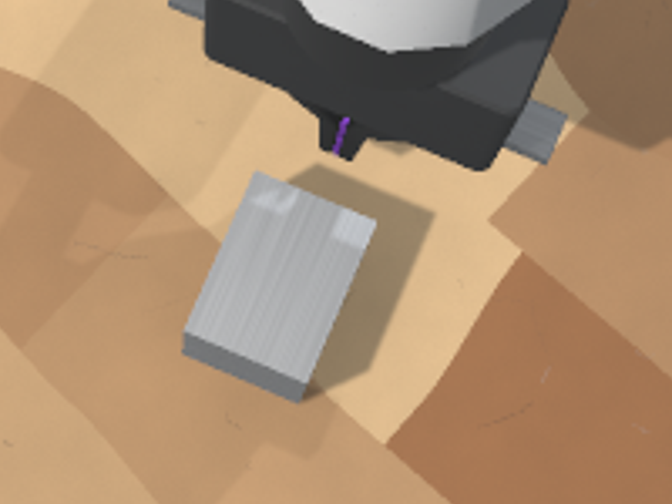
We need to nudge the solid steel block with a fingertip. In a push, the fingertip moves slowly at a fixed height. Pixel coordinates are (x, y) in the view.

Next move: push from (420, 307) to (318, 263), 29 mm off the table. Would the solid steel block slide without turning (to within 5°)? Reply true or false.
false
